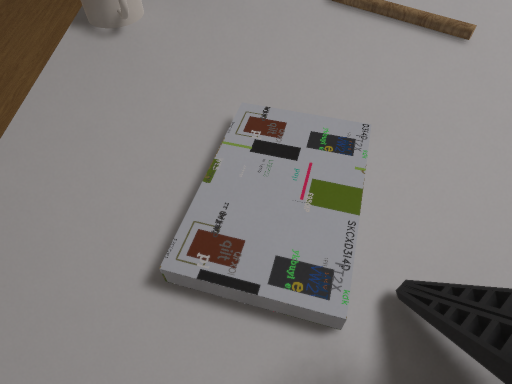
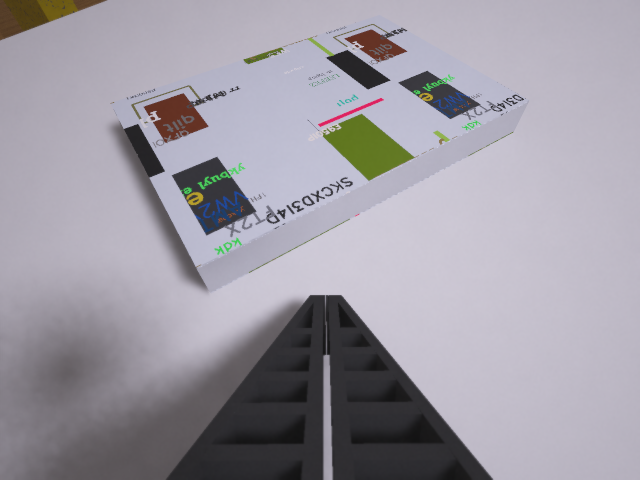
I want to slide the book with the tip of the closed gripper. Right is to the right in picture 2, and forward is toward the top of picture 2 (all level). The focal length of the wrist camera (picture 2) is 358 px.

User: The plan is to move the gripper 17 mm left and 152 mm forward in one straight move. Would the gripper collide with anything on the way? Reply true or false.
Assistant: true

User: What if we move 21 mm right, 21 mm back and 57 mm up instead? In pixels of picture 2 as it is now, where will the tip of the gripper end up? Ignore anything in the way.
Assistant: [421, 278]

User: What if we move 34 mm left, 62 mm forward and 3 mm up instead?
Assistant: [252, 184]
